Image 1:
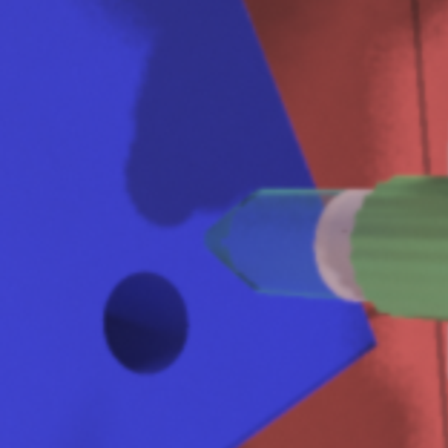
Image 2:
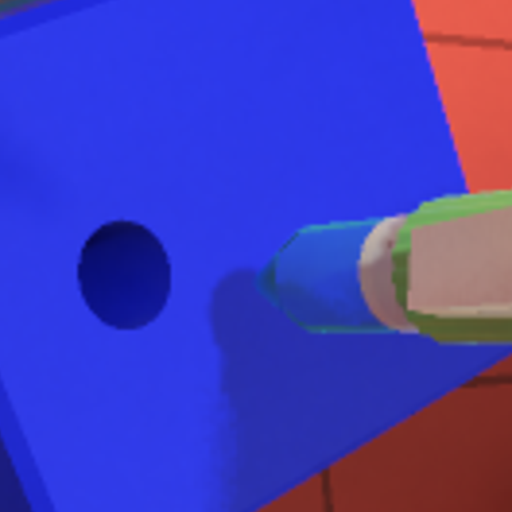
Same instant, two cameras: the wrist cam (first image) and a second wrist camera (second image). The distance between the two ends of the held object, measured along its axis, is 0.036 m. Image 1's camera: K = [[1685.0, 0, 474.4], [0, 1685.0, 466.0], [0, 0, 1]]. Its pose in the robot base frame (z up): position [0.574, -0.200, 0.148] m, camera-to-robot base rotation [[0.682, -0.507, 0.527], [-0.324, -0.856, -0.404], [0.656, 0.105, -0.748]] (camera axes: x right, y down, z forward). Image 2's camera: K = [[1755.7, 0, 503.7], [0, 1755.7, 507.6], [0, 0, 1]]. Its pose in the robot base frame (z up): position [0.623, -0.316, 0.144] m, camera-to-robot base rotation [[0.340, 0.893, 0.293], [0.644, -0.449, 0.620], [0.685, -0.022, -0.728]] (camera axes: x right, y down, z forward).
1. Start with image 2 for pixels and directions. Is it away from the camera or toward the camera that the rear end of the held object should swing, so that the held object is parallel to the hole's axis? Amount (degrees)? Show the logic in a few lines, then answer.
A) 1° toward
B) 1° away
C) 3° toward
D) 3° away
Tip at (265, 282)
10 mm back along its center line: (340, 277)
If it were straight, that would be at (346, 278)
The difference has a component of 5.9 px toward the camera
At about 10.06 px/mm, that's 5.9 / 10.06 = 0.6 mm
Its rear end leans asin(0.6 / 10) = 3° that way, so its tip points away from the camera
Answer: D
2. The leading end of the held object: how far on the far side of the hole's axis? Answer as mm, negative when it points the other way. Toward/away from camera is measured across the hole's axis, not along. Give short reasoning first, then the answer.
Image 2: tip at (265, 282), hole at (125, 275)
Image 1: tip at (213, 239), hole at (146, 323)
Let g be the gap along the axis, d the offset away from image 2's camera, and s the offset downward in image 2
s ≈ 1.2 mm
In image 2 it looks 10.8 mm out along the axis: 0.55 g + 0.83 d - 0.01 s = 10.8
In image 1 it looks -6.8 mm across the axis (down is positive): -0.99 d - 0.15 s = -6.8
Solving: g = 9.6 mm, d = 6.7 mm
Answer: 6.7
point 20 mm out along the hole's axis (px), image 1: (295, 323)
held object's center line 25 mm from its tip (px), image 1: (425, 247)
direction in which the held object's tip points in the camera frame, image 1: [-0.71, -0.12, 0.69]
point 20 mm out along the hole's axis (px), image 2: (280, 266)
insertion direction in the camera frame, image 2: [-0.71, -0.06, 0.70]
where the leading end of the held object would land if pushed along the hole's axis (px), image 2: (195, 285)
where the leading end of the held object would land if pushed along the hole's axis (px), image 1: (146, 243)
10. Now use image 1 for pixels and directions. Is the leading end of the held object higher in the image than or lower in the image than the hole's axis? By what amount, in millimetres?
higher, 6.8 mm
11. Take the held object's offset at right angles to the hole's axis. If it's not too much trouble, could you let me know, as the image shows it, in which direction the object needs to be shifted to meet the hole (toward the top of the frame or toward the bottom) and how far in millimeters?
Toward the bottom of the frame, 6.8 mm
